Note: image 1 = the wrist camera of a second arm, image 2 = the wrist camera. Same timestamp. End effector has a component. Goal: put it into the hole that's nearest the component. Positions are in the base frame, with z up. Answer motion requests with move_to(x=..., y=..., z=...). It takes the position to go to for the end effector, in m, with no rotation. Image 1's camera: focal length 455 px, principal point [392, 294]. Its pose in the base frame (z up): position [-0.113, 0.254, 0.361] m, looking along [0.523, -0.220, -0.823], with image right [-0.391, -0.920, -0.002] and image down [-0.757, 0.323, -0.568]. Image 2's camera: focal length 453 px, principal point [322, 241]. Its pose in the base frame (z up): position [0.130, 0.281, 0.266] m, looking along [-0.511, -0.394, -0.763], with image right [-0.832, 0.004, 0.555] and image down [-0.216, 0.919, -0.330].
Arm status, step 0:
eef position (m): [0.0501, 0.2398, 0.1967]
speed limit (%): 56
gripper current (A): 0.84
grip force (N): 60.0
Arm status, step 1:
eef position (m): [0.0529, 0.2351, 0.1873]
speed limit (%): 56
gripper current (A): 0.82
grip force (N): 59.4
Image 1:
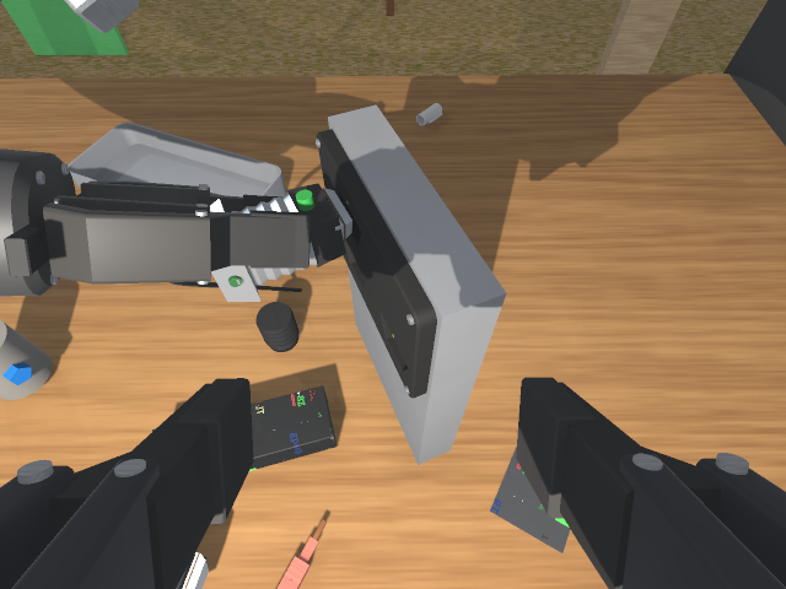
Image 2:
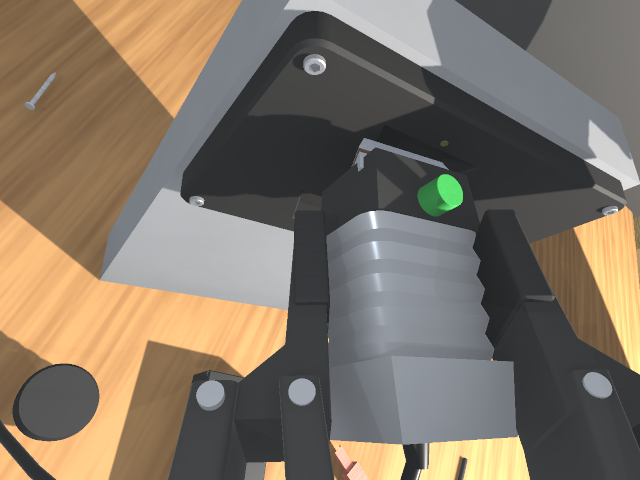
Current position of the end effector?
[0.0529, 0.2351, 0.1873]
